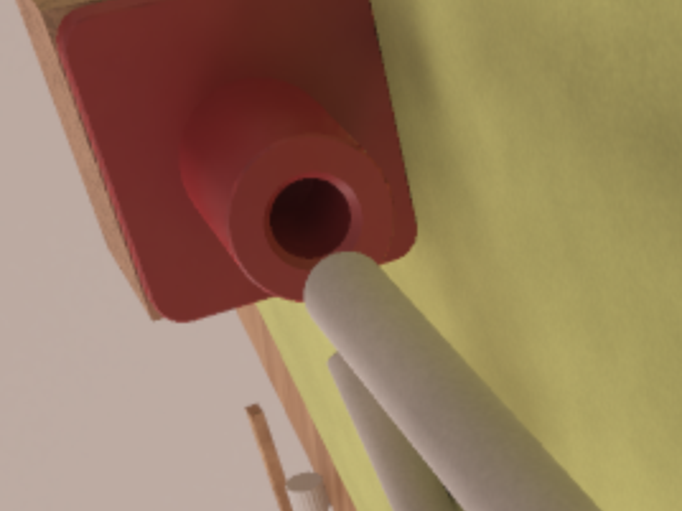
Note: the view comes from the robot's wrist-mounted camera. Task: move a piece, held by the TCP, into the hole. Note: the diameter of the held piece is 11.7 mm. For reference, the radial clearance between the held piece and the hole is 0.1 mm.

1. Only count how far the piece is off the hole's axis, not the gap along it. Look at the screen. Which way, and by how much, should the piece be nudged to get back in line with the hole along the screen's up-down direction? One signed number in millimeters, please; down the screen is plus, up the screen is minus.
-2.2 mm

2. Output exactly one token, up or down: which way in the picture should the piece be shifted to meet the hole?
up

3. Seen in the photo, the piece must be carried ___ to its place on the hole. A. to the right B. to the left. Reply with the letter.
A
